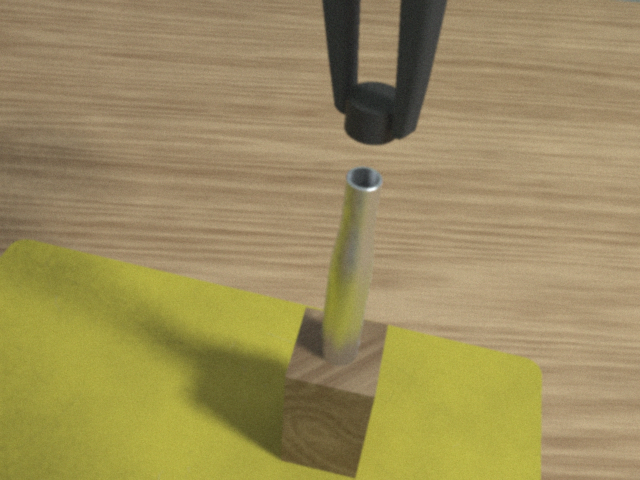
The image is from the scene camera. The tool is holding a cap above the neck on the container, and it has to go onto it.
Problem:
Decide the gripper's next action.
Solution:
It's lined up and straight, so guide it straight on.
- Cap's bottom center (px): (371, 129)
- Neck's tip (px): (364, 177)
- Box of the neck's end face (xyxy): [346, 166, 382, 190]
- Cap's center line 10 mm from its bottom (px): (375, 100)
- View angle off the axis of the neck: 50°
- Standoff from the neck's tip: 1.9 cm
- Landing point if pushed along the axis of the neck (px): (363, 178)
